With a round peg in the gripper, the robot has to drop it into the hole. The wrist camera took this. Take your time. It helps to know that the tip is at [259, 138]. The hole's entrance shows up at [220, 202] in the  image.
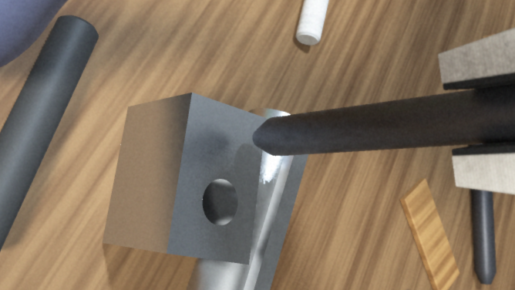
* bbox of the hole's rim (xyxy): [202, 179, 237, 225]
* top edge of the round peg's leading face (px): [258, 129]
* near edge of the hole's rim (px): [202, 203]
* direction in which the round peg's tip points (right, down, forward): [-0.62, 0.13, 0.77]
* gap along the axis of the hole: 7.3 mm
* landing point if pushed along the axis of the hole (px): [242, 139]
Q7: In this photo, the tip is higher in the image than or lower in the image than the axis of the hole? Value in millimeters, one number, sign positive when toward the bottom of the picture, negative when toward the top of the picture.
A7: -17.1
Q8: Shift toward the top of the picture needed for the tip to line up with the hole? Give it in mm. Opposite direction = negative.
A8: -17.1
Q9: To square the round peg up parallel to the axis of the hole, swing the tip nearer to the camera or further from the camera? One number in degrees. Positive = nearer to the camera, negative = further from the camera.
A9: 0
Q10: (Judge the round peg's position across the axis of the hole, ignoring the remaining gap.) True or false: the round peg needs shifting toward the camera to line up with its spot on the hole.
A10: True
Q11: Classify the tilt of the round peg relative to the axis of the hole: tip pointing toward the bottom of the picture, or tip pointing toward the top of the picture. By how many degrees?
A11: 0°
